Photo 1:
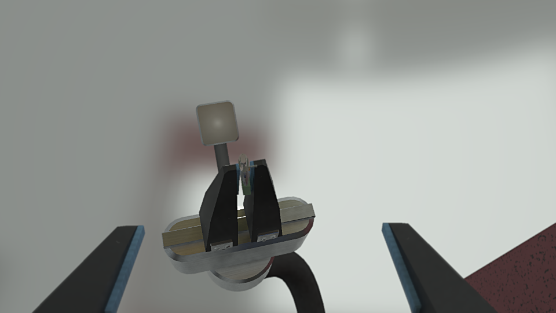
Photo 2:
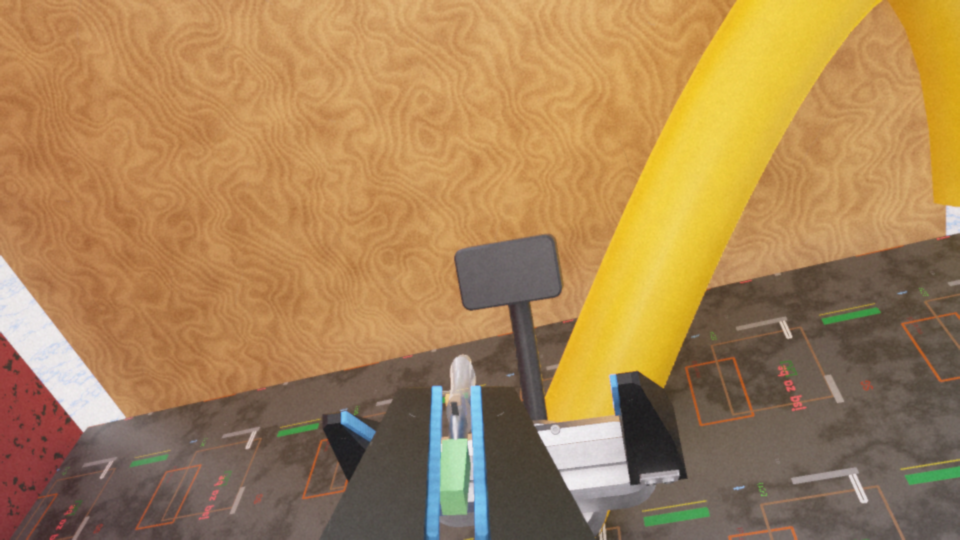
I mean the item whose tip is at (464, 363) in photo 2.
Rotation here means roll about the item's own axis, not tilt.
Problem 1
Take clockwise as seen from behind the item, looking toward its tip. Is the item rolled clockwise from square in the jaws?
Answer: no
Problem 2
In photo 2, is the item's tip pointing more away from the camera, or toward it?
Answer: away
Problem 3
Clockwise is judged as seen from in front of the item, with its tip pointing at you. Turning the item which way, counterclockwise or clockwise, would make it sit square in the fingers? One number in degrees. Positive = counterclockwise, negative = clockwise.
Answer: 6
